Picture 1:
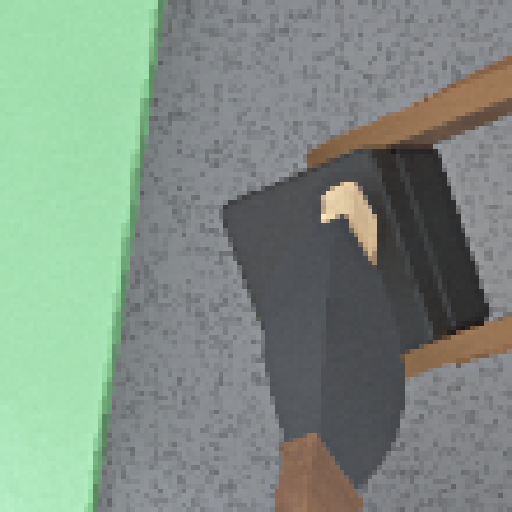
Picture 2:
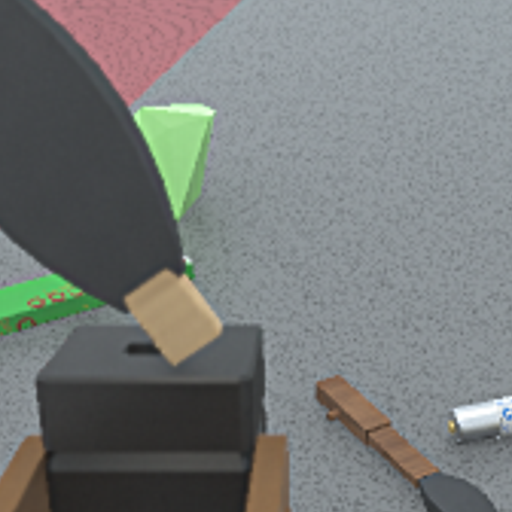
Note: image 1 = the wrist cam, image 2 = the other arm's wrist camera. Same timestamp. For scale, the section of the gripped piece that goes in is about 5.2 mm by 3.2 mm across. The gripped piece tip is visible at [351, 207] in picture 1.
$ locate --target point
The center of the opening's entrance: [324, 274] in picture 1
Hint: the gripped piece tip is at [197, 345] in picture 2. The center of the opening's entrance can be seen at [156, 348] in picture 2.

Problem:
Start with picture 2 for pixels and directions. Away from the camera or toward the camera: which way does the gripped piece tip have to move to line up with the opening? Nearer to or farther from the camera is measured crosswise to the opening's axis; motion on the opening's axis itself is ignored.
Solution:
Away
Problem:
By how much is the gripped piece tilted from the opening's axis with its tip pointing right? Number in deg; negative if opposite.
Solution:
34
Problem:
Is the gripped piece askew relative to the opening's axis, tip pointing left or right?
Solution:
Right
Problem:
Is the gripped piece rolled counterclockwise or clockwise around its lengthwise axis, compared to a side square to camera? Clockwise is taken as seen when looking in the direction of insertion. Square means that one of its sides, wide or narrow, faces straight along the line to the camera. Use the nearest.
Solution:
Clockwise
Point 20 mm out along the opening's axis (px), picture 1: [244, 291]
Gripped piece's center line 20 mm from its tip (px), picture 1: [336, 345]
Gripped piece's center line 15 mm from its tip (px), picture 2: [86, 198]
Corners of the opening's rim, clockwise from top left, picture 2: [128, 342], [190, 342], [185, 354], [121, 354]
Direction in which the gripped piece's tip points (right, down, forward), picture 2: [0.56, 0.76, 0.34]
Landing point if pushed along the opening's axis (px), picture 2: [199, 366]
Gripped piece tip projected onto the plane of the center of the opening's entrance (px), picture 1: [358, 206]
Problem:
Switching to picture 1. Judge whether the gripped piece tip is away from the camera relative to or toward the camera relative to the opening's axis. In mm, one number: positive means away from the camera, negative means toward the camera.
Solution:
-4
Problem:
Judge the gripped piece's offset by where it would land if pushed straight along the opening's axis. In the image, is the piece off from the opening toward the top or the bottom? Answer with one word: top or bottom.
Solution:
top
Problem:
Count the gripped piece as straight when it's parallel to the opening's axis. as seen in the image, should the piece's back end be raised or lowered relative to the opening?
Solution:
it should be raised.
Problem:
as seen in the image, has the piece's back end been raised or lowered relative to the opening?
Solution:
it's been lowered.
